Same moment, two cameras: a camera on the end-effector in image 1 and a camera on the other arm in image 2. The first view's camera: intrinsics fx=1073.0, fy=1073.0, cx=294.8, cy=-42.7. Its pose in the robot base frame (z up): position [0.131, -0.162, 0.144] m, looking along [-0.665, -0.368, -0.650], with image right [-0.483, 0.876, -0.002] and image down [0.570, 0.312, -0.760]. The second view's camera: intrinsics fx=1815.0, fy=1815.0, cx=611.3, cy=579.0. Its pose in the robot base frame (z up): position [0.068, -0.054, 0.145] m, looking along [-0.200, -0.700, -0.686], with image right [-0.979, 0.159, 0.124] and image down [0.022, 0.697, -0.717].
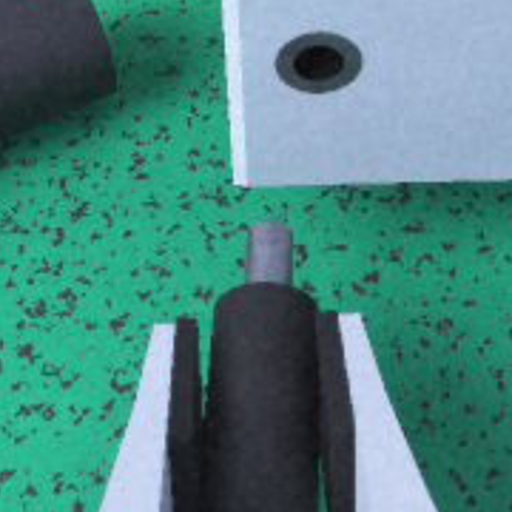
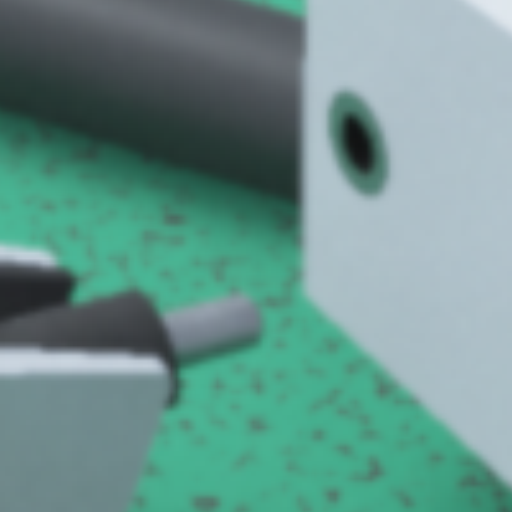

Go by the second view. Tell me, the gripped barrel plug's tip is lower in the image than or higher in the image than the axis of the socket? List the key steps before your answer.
Tip at (255, 318), socket at (358, 144)
Gap along the axis ≈ 7.4 mm
Pushed straight in, it lands at (319, 296)
Its miss has a component of 132.8 px down in the image
Scale that way ≈ 10.79 px/mm
Offset = 132.8 / 10.79 = 12.3 mm
Answer: lower

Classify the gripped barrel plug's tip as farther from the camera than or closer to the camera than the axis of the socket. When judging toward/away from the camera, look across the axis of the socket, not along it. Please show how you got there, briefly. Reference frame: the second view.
The second view: tip at (255, 318), socket at (358, 144)
The first view: tip at (270, 229), socket at (318, 63)
Let g be the gap along the axis, d the offset away from the second view's camera, and s the offset downward in the second view
s ≈ 12.3 mm
In the second view it looks 14.7 mm out along the axis: 0.87 g + 0.49 d - 0.02 s = 14.7
In the first view it looks -6.9 mm across the axis (right is positive): -0.82 d + 0.58 s = -6.9
Solving: g = 7.5 mm, d = 17.1 mm
Answer: farther

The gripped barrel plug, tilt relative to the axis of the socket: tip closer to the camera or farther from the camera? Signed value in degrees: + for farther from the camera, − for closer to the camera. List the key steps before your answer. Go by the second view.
If it were straight, the gripped barrel plug would be seen about 65° from end-on
It's seen about 67° from end-on
Its tail end leans 67 - 65 = 2° farther from the camera, so its tip points closer to the camera
Answer: -2
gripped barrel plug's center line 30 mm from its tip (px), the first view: (258, 488)
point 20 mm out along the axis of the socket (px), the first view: (328, 212)
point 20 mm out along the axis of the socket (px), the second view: (160, 202)
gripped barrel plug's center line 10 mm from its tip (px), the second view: (161, 345)
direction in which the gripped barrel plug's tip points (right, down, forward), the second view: [0.79, -0.33, 0.52]
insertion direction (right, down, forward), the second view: [0.76, -0.37, 0.53]
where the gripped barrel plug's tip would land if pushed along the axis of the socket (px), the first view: (269, 179)

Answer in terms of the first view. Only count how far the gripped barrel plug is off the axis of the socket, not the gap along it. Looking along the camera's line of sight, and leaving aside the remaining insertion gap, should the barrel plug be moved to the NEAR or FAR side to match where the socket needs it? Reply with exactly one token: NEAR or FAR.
NEAR
